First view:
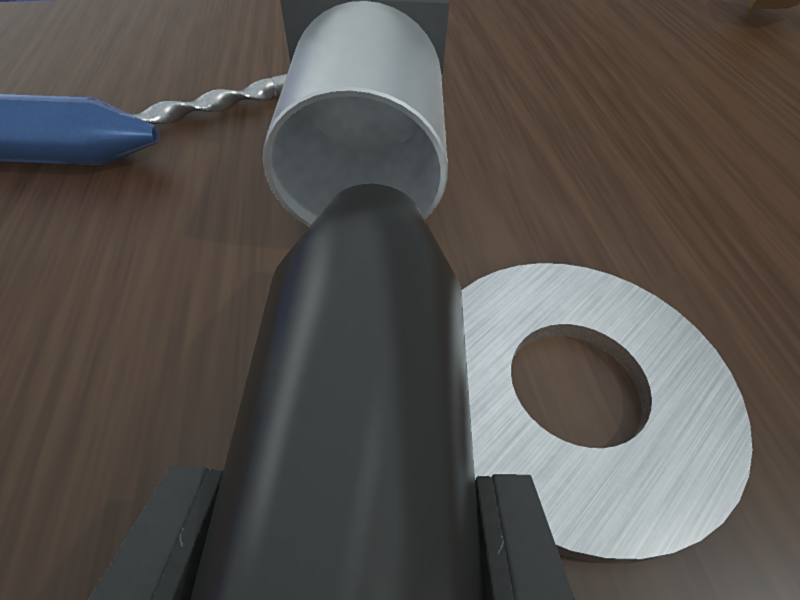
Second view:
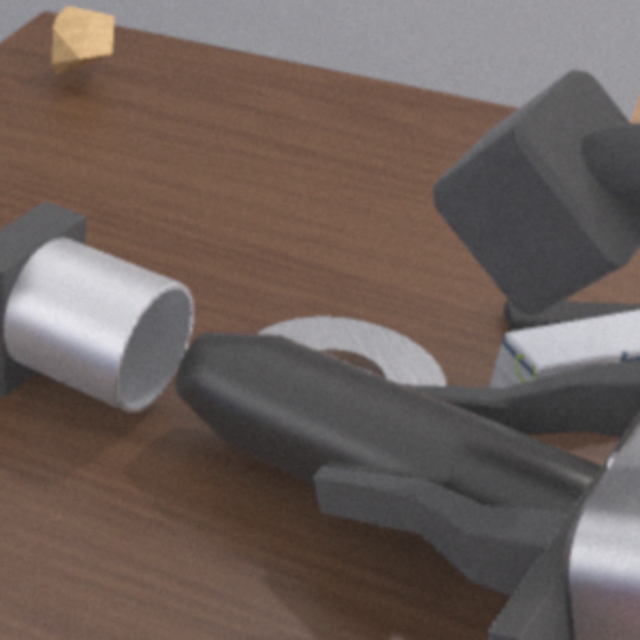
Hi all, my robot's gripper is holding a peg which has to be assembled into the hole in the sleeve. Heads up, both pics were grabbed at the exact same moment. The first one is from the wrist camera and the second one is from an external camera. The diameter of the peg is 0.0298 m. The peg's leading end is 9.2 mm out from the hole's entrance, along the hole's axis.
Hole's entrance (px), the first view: [355, 177]
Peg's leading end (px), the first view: [373, 223]
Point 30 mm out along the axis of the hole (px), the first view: [340, 302]
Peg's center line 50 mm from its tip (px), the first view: [348, 518]
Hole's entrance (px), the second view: [156, 349]
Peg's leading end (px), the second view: [195, 365]
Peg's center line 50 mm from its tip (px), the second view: [375, 443]
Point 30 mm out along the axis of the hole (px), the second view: [260, 393]
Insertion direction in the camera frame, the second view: [-0.79, -0.41, 0.46]
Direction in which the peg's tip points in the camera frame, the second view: [-0.79, -0.41, 0.46]
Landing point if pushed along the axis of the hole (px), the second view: [164, 352]
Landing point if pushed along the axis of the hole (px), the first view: [376, 190]
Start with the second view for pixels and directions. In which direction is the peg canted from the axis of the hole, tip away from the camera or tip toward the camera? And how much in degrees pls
0 deg
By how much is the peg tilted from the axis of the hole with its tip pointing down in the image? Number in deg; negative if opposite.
0
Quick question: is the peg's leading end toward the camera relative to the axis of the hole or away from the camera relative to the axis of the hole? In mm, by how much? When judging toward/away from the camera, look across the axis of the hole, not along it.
Away, 4.9 mm
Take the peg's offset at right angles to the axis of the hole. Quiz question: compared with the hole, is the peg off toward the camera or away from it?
Away from it
